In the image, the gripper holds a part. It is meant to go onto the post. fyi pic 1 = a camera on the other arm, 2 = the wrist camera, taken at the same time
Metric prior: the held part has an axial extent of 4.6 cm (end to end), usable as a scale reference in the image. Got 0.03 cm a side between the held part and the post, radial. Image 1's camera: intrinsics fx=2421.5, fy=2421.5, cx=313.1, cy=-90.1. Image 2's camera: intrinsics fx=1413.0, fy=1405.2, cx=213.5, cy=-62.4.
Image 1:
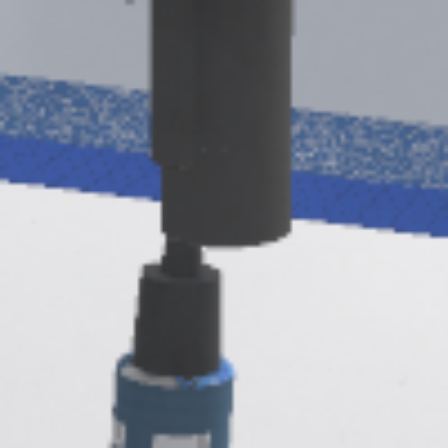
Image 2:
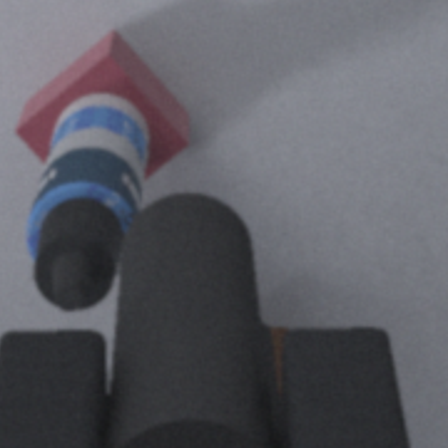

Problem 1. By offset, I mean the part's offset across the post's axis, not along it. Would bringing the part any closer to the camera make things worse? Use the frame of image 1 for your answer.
Yes
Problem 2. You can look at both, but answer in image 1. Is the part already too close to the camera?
Yes
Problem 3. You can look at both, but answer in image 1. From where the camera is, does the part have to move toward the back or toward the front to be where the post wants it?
back
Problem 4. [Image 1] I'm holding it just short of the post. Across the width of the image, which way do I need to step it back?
To the left.
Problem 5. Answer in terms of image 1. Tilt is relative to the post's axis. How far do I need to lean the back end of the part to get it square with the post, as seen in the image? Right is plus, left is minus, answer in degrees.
4°
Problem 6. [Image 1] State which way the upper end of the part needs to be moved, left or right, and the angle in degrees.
Right, 4 degrees
